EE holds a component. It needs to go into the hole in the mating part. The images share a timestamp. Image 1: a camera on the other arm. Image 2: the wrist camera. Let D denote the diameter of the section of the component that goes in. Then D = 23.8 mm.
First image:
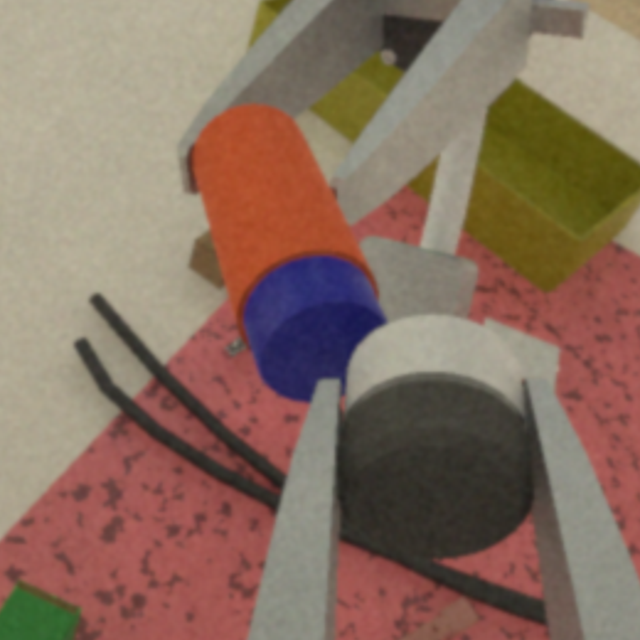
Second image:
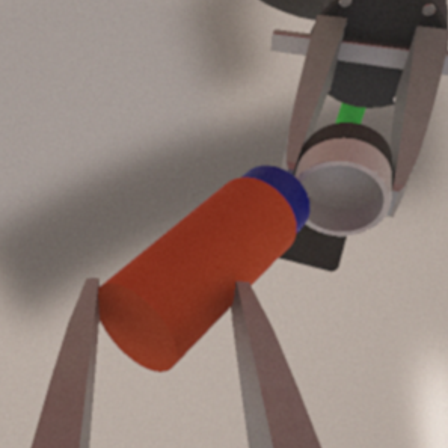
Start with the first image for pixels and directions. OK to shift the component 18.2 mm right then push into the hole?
Not yet. Swing the component's tail end 20° right, pivoting on its tip. Then make that move, and push it straight in.
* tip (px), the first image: (326, 354)
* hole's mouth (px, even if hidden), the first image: (433, 379)
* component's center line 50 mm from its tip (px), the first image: (266, 198)
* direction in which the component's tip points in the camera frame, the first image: [0.27, 0.57, -0.78]
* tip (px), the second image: (275, 198)
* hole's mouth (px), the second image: (338, 199)
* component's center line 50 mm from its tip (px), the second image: (178, 286)
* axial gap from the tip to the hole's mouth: 4.0 mm
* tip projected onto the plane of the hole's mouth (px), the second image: (277, 190)
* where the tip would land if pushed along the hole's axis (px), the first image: (323, 370)
